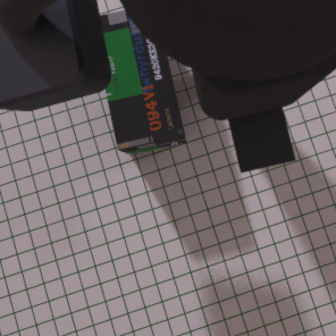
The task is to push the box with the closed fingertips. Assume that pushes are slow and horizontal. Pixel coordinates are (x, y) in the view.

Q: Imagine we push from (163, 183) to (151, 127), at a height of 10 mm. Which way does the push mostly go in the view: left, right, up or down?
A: up

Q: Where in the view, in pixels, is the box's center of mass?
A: (141, 84)

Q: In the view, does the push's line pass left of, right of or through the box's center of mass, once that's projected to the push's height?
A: Through it

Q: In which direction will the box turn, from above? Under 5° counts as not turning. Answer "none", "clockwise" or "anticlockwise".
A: none
